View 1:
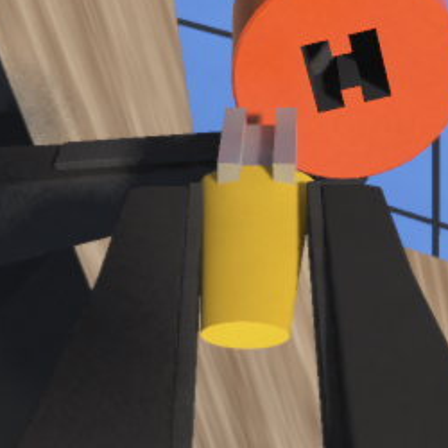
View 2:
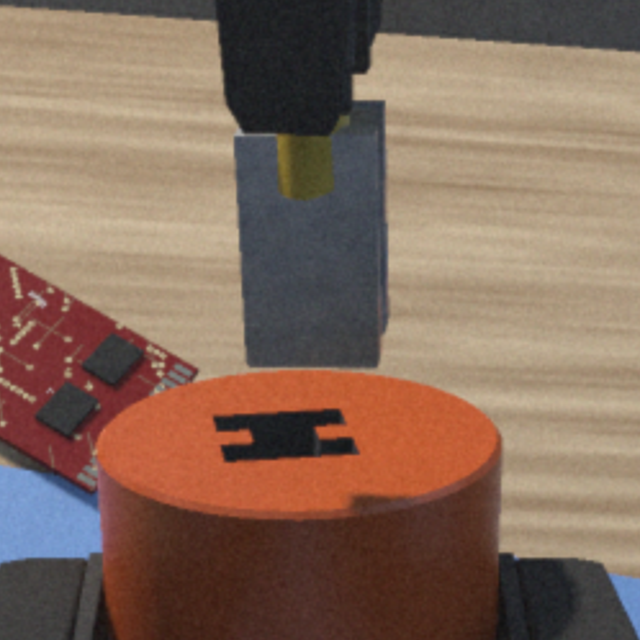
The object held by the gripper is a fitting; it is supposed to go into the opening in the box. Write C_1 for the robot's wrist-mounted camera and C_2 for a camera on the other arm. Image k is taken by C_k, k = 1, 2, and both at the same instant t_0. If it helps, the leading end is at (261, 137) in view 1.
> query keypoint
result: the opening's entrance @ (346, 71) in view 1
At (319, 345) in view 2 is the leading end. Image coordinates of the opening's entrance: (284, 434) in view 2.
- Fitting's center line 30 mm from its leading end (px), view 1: (249, 286)
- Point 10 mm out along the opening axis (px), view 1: (352, 110)
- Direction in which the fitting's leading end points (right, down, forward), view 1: [0.03, -0.48, 0.87]
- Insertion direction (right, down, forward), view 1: [-0.02, -0.50, 0.86]
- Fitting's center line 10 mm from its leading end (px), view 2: (313, 179)
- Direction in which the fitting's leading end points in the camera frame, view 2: [0.04, 0.88, 0.47]
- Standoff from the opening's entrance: 9.5 mm
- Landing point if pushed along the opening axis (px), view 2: (320, 493)
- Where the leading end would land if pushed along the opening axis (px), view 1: (260, 99)

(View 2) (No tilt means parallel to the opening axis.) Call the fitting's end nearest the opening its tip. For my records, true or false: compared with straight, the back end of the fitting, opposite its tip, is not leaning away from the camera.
True

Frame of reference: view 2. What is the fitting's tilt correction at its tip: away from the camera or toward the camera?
The tip needs 3° toward the camera.

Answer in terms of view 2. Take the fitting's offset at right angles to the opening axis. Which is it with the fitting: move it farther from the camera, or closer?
Move it farther from the camera, 10.3 mm.

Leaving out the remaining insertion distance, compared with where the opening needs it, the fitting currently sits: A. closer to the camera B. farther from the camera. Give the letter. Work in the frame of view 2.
A

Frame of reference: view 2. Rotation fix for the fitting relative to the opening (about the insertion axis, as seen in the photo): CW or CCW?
CCW

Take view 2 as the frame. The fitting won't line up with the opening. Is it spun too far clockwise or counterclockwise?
It's spun 14° too far clockwise.

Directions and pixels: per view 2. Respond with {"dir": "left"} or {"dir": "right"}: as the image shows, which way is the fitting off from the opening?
{"dir": "right"}

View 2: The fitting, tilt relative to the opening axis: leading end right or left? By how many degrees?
Right, 1 degree

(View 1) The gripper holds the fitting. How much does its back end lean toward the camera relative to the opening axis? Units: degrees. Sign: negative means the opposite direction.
1

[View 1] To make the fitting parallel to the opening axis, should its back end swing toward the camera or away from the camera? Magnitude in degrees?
Away, 1 degree
